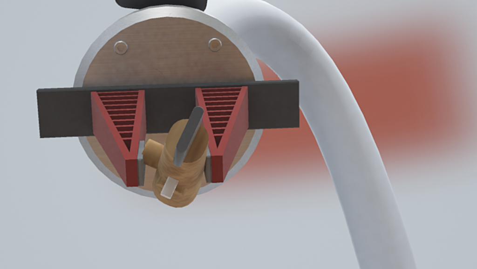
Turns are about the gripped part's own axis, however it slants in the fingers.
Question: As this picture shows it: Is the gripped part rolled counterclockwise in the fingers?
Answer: No
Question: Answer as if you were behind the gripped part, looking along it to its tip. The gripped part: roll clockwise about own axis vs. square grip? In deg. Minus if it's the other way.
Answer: -27
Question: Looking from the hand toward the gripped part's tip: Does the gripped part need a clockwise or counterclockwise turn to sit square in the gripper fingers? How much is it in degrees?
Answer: Clockwise, 27°
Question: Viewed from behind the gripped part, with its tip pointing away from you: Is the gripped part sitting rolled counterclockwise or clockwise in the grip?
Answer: Counterclockwise
